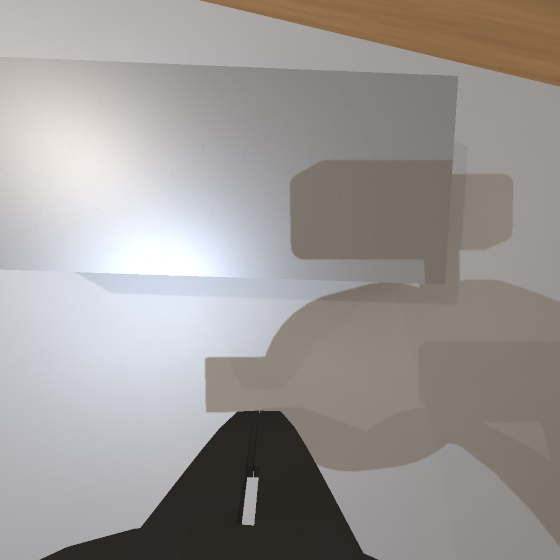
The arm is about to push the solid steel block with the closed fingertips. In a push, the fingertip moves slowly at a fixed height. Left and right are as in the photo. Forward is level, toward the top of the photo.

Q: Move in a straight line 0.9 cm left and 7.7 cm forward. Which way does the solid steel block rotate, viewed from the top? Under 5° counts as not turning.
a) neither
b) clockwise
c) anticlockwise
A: a
